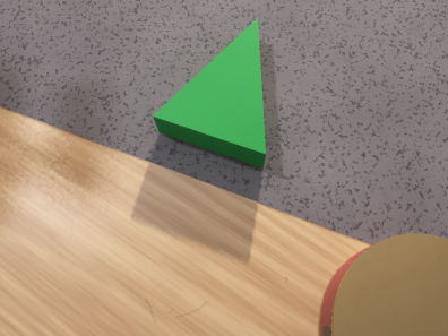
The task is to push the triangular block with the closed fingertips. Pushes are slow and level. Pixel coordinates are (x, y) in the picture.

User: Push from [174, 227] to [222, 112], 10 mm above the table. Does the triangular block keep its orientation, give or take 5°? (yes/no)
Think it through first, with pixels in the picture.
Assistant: In the picture, it goes mostly up.
The center of mass is at [226, 100].
The push's line passes through the center of mass.
Pushing up, through the center of mass, slides it with almost no turn.
Answer: yes
